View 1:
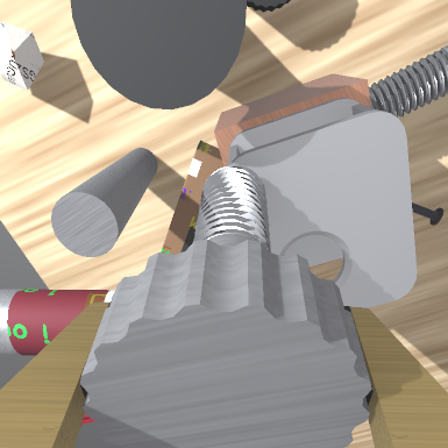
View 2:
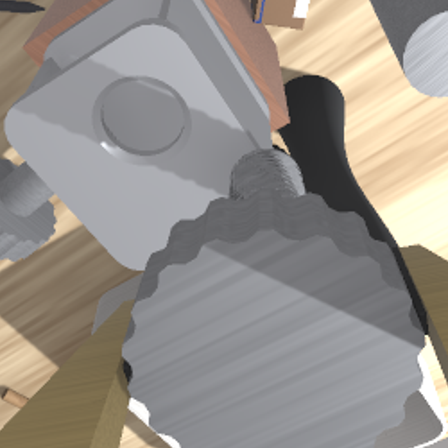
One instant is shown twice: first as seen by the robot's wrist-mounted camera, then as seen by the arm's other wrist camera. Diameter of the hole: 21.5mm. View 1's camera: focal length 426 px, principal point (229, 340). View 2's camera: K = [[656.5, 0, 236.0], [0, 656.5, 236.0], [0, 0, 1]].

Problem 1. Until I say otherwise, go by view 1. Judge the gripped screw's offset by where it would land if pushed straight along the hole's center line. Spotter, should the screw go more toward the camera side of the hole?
No
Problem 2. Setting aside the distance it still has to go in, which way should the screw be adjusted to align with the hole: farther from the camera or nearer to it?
Farther
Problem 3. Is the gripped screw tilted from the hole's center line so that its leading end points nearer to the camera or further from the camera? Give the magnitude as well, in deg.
Nearer, 10°
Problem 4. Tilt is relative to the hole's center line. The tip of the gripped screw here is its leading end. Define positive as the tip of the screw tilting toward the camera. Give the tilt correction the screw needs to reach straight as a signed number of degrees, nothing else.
-10
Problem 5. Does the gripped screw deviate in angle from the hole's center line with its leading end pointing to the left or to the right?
Right
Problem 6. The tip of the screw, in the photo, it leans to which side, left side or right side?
right
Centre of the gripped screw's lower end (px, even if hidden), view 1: (233, 195)
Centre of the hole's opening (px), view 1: (313, 267)
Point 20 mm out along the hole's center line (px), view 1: (323, 294)
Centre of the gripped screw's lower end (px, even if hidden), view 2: (266, 181)
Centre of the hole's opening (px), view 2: (141, 122)
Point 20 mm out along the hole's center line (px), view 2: (133, 161)
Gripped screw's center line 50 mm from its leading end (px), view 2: (269, 271)
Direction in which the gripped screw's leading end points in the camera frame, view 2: [0.03, -0.44, 0.90]
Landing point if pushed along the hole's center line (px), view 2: (266, 178)
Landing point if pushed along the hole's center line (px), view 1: (233, 194)
